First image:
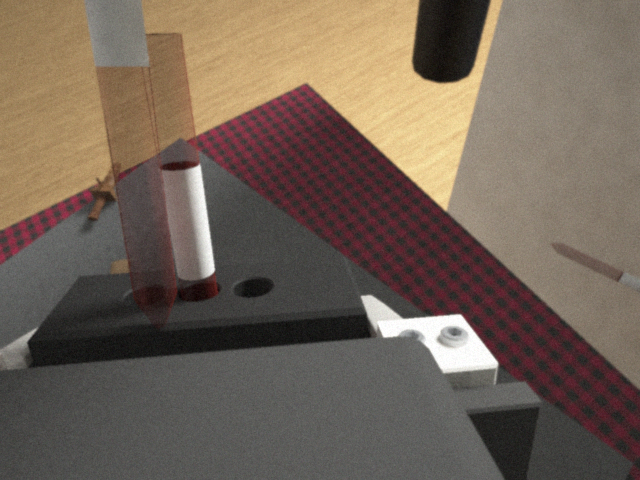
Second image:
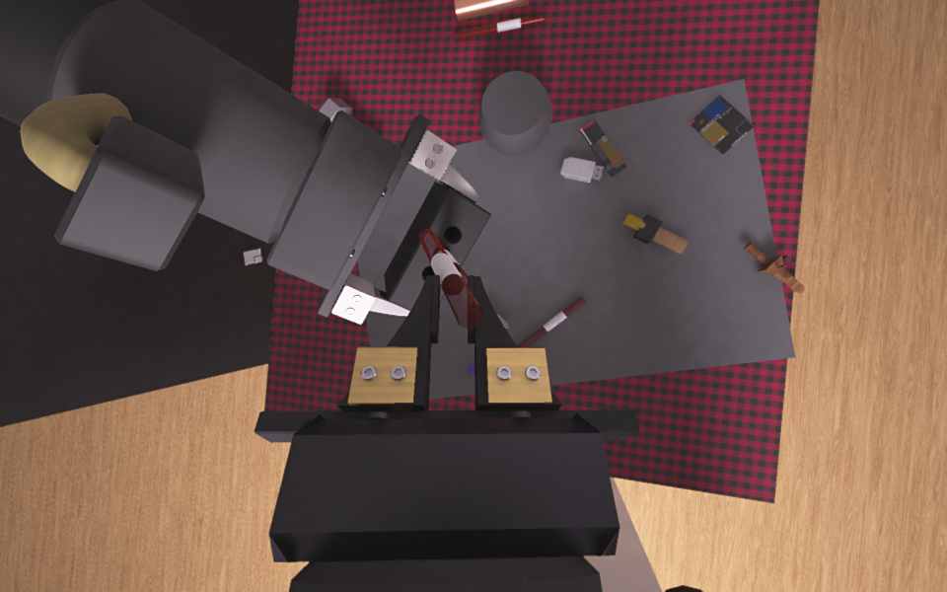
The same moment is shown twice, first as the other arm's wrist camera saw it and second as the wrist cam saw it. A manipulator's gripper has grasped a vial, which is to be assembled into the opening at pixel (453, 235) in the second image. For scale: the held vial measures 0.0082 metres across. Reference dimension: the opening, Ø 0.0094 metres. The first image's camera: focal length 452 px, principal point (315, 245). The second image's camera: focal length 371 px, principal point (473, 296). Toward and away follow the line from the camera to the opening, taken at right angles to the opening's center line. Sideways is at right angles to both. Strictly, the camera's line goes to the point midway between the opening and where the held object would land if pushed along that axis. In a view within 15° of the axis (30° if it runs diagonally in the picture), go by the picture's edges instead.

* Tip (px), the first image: (160, 325)
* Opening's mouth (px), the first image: (144, 294)
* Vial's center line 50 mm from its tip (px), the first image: (122, 63)
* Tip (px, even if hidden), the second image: (424, 233)
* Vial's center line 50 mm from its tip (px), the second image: (441, 262)
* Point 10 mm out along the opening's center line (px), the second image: (457, 238)
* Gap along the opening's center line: 0.2 mm
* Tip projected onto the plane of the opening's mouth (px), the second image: (424, 233)
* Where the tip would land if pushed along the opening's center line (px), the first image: (160, 326)
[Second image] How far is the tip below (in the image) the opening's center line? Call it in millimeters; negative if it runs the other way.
-1.9
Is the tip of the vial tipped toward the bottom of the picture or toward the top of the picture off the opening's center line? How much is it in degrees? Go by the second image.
Up, 3°
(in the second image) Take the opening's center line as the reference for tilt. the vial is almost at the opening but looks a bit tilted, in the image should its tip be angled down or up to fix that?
its tip should be angled down.
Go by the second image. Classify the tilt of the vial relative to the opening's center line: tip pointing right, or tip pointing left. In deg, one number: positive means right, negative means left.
0
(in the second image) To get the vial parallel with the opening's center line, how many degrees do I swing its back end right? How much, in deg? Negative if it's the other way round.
0
